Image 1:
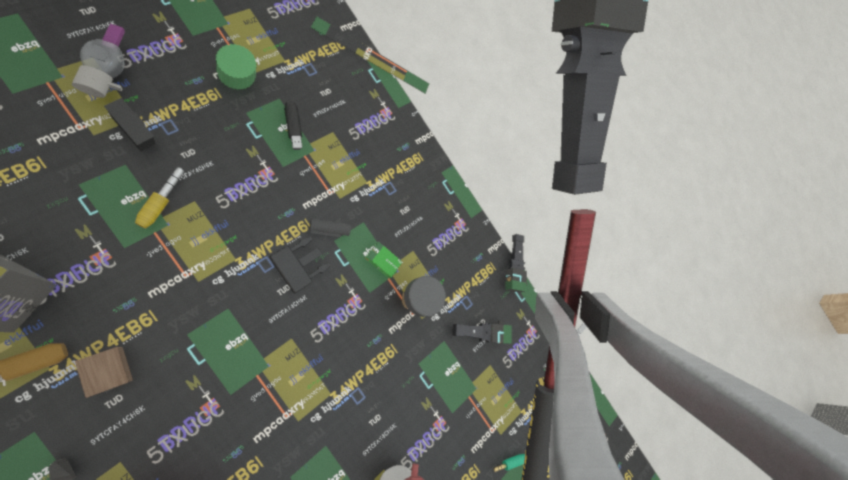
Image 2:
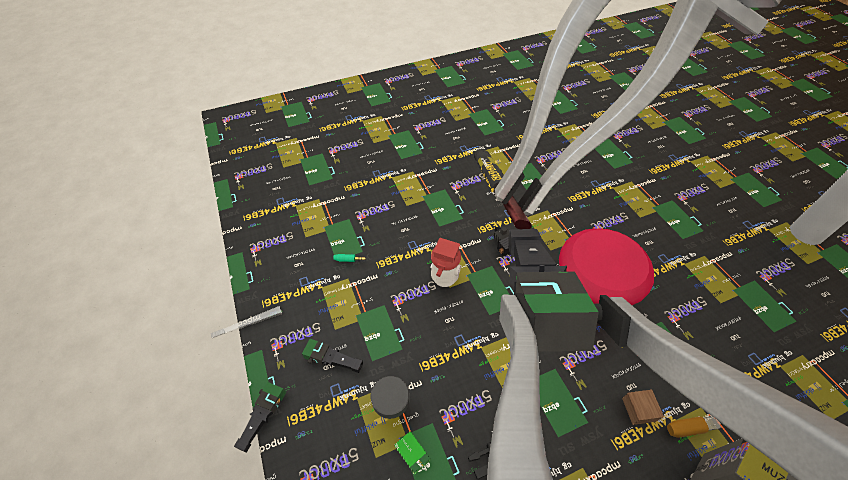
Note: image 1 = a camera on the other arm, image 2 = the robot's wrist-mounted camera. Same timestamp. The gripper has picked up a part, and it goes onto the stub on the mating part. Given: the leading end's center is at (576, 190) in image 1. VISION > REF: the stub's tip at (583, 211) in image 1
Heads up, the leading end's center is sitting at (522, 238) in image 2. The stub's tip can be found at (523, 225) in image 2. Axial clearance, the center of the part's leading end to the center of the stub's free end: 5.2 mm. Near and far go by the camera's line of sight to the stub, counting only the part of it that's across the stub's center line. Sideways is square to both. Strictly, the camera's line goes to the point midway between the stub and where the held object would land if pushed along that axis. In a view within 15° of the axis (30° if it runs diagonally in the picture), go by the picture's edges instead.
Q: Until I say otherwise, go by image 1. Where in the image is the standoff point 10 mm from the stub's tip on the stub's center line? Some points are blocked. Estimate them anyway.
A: (589, 177)

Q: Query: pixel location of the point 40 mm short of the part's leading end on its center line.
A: (595, 42)

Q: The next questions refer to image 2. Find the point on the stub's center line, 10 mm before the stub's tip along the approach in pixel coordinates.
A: (527, 232)

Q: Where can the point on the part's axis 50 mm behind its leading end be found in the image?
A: (549, 301)

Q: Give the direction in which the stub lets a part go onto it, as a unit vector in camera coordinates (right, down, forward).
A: [0.02, -0.36, 0.93]

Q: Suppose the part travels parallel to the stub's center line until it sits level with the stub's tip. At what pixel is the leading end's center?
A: (520, 234)

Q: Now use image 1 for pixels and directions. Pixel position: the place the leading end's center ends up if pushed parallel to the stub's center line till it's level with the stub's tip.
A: (574, 207)

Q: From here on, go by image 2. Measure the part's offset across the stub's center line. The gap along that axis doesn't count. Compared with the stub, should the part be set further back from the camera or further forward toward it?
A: Further forward

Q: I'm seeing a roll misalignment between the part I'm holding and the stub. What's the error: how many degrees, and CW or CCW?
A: 16° CCW

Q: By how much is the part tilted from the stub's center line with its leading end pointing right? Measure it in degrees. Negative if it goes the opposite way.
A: +3

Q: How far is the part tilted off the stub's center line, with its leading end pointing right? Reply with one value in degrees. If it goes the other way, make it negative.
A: +3

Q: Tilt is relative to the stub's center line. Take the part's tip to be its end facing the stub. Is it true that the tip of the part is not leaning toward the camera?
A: No

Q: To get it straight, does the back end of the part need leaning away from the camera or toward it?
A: Toward the camera

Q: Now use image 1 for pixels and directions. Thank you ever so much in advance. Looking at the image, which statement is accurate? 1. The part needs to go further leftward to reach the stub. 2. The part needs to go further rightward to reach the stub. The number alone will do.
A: 2

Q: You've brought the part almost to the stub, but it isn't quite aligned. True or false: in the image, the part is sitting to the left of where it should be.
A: True
